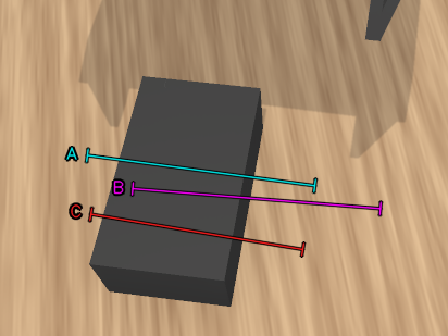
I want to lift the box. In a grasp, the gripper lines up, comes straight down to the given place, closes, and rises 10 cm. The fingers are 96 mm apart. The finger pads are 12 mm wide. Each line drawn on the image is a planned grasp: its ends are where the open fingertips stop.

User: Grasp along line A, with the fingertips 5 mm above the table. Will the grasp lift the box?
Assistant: Yes
